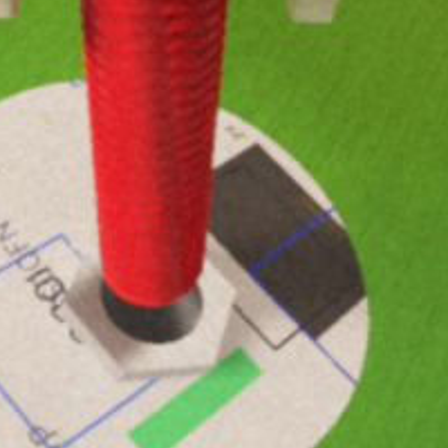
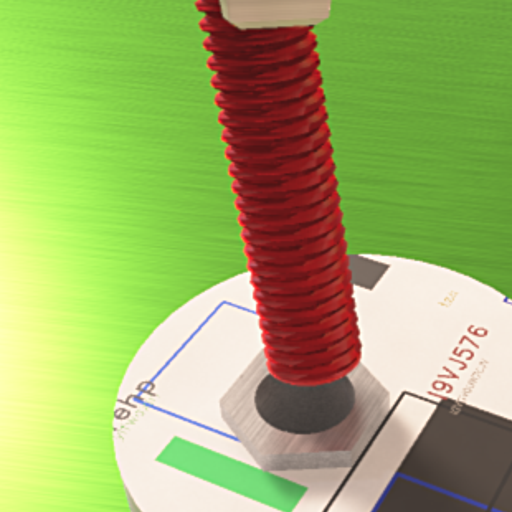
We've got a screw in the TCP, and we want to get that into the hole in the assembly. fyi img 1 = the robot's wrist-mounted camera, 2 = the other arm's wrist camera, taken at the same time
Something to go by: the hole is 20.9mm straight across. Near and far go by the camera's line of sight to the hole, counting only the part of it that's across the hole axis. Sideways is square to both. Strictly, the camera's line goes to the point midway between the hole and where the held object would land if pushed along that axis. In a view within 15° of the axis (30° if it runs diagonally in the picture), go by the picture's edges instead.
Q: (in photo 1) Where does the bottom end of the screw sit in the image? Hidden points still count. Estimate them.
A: [152, 262]
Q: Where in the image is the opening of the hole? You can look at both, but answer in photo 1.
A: [152, 296]
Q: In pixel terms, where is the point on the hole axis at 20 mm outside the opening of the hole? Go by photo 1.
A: [181, 243]
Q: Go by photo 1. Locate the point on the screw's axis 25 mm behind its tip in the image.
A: [152, 187]
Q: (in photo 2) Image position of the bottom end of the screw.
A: [315, 361]
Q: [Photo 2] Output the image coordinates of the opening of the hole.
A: [305, 396]
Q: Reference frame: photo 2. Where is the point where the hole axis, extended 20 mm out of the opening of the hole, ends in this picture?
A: [300, 325]
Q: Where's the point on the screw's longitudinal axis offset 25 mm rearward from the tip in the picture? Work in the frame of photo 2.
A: [296, 250]
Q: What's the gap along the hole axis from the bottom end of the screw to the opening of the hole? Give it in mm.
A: 7 mm
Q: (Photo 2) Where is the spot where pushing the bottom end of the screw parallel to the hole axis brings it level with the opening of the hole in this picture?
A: [316, 386]
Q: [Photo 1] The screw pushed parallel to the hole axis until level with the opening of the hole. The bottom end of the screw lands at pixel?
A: [142, 280]
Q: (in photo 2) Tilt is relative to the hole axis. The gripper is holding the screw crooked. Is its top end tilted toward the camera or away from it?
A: away
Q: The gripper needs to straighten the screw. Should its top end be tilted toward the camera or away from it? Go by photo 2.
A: toward
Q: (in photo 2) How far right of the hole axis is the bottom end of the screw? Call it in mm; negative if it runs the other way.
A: 3
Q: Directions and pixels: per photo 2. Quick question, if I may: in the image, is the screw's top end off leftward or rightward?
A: It is off 5.6° leftward.
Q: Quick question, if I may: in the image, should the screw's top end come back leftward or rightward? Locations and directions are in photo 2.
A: It should come back 5.6° rightward.
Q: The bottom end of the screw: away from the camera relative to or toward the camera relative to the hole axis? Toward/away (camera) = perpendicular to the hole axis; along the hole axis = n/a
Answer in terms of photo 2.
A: away
